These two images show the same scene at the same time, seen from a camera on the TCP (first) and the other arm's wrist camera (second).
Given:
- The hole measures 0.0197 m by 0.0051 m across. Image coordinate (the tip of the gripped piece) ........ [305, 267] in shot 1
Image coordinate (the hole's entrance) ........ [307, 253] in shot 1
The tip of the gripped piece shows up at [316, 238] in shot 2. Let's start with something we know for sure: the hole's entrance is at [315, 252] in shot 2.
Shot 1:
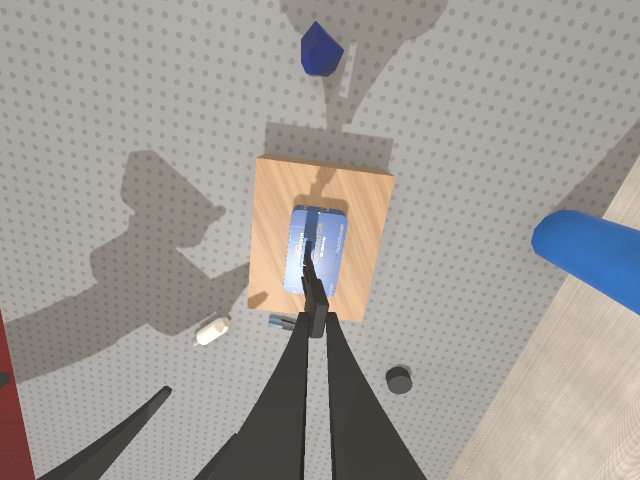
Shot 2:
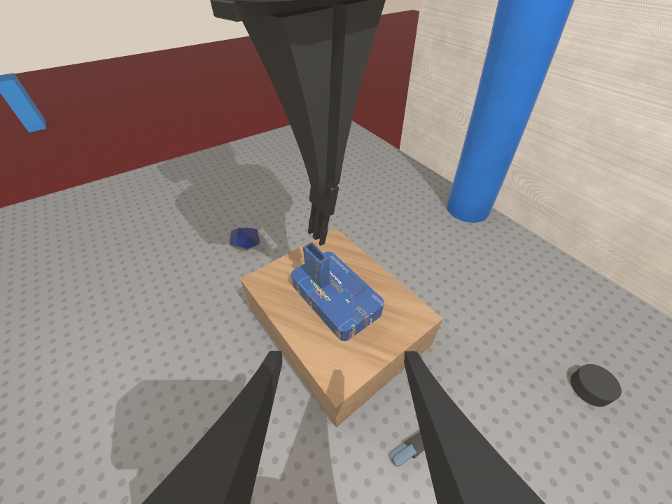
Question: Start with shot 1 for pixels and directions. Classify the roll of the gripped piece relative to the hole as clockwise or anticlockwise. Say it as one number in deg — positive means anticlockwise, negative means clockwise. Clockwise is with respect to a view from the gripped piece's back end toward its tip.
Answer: -1
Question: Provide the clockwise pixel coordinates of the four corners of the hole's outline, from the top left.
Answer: [305, 240], [312, 241], [309, 265], [302, 264]
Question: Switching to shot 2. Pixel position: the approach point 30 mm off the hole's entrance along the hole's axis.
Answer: [313, 224]
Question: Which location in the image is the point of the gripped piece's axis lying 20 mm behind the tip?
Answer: [319, 217]
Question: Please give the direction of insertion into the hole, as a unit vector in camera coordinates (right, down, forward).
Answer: [0.01, 0.69, 0.72]
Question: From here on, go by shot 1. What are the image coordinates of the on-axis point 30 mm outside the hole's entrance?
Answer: [306, 273]
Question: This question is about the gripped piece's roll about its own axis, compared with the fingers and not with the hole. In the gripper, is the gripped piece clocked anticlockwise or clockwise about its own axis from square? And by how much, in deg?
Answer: 9 degrees clockwise
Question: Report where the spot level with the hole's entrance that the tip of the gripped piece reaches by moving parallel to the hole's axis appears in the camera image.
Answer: [306, 256]
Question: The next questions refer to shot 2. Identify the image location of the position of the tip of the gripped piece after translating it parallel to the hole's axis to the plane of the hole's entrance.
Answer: [317, 254]
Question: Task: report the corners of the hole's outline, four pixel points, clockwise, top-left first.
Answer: [306, 247], [311, 244], [325, 257], [320, 260]
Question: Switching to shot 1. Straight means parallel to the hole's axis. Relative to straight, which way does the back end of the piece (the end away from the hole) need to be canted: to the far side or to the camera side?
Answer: Camera side
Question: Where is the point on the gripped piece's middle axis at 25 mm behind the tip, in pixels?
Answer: [311, 290]
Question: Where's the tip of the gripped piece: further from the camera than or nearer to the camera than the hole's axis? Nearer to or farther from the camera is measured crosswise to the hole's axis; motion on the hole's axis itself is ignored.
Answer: further
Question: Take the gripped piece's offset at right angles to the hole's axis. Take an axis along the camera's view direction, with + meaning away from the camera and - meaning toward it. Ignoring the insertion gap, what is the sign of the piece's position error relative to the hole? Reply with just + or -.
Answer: +
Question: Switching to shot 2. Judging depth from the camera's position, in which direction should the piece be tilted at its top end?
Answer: Toward the camera's position
